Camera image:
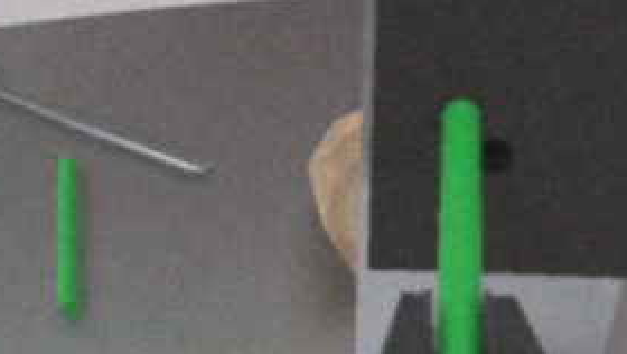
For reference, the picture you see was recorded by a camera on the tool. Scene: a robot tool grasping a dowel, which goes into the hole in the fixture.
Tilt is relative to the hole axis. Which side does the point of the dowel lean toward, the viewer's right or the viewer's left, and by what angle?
The viewer's right, 3.5°
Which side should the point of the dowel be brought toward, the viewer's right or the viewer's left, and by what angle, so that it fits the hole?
The viewer's left, 3.5°
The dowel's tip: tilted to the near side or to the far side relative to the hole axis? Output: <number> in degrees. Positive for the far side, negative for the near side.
0.7
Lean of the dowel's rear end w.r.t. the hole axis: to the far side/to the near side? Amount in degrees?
0.7° to the near side
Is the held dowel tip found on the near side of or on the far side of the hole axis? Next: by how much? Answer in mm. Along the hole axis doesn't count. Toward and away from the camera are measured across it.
10.0 mm to the near side
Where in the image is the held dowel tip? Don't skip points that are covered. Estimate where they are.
(461, 115)
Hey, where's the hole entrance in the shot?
(490, 159)
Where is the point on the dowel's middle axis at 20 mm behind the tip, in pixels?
(461, 196)
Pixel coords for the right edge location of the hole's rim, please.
(513, 157)
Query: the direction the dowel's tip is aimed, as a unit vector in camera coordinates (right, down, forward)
[0.08, -0.71, 0.70]
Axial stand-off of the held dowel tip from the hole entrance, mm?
1.0 mm
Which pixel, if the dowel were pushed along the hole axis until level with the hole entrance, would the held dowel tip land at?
(461, 111)
